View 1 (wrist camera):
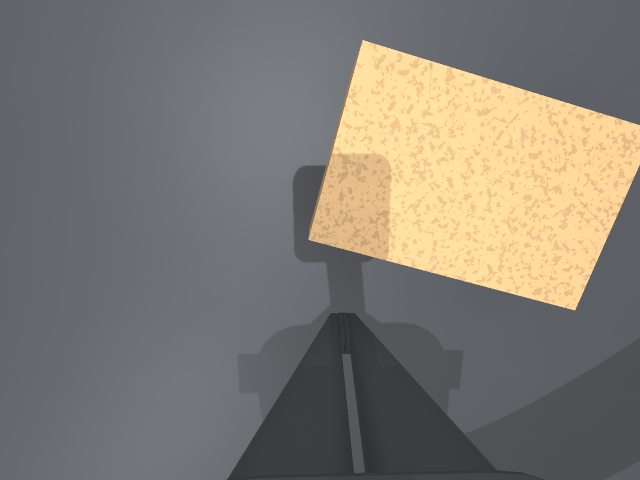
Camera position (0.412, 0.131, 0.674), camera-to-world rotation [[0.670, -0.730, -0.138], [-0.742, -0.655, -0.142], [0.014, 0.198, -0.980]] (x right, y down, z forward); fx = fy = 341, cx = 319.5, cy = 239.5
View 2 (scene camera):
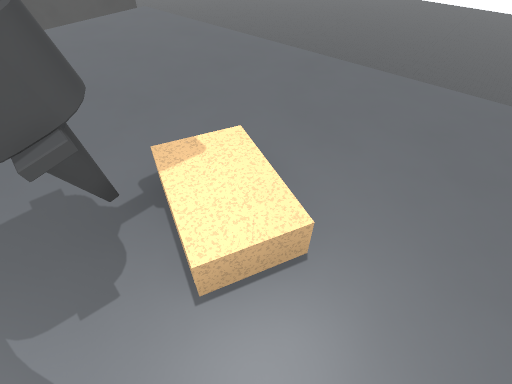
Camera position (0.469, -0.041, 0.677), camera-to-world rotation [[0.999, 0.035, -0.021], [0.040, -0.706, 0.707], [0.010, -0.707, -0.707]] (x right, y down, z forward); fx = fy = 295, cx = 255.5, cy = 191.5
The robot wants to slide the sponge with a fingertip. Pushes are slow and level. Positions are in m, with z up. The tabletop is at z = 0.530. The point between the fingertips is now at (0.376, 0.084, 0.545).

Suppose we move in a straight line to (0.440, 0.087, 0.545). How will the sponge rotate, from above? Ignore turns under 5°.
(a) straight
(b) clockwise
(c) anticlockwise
a

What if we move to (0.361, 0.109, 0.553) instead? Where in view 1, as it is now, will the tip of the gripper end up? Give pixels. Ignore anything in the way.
(267, 314)

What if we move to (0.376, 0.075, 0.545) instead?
(357, 331)

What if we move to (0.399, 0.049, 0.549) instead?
(445, 336)

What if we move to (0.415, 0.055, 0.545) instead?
(460, 293)
